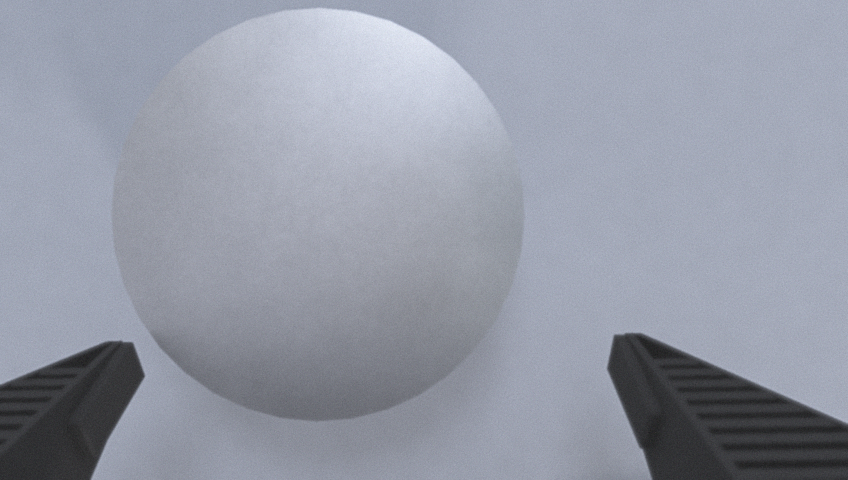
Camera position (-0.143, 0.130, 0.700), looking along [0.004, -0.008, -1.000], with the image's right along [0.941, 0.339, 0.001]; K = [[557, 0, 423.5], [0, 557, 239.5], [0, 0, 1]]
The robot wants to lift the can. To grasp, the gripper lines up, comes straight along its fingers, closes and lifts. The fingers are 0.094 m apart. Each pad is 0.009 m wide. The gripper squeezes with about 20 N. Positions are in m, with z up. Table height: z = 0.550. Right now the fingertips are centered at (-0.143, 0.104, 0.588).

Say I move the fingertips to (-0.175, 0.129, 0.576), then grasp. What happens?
A finger hits the can on the way in.
